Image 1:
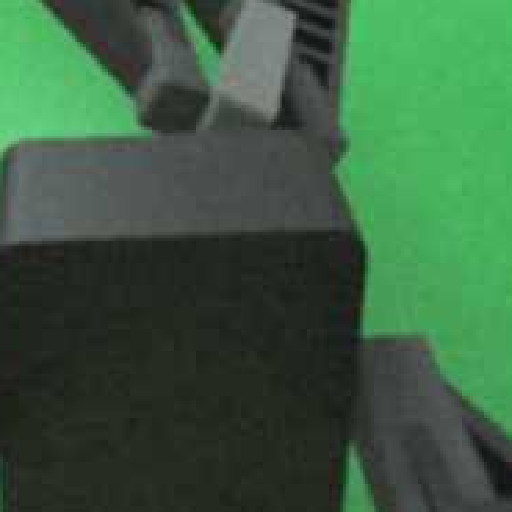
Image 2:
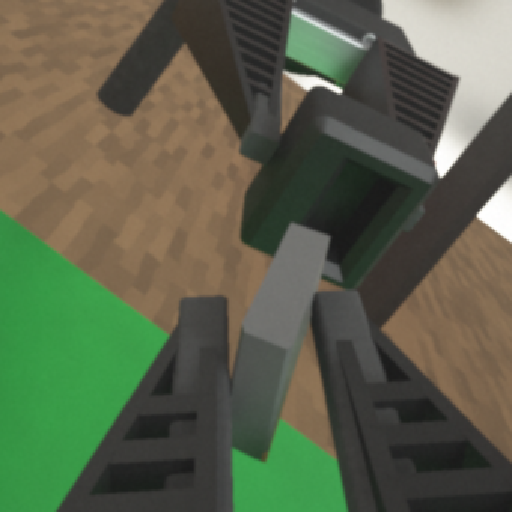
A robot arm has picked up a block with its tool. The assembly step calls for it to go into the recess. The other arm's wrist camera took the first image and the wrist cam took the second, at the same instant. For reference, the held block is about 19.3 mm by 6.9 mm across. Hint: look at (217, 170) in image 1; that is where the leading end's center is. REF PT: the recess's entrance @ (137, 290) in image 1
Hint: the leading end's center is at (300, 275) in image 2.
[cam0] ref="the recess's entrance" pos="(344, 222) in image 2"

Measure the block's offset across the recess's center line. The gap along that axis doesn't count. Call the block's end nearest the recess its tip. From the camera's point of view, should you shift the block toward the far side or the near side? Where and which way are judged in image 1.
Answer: The near side
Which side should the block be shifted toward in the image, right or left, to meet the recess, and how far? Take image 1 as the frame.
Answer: Left, 10.6 mm
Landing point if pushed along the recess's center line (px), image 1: (246, 288)
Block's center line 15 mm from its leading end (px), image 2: (276, 337)
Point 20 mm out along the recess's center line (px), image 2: (355, 301)
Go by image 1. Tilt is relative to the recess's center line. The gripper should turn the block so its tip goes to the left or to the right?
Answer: So the tip goes to the right.
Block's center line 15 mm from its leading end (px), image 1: (236, 100)
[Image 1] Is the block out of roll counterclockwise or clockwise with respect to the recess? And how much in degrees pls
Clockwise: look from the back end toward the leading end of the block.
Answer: 18° counterclockwise
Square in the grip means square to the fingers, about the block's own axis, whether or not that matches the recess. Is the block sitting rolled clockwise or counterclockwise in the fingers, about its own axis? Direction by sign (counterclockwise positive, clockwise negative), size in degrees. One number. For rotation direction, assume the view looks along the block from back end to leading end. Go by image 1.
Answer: -10
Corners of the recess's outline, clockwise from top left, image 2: (348, 167), (399, 192), (339, 272), (291, 251)
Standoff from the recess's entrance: 19.3 mm
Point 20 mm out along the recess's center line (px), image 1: (125, 167)
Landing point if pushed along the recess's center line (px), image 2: (298, 202)
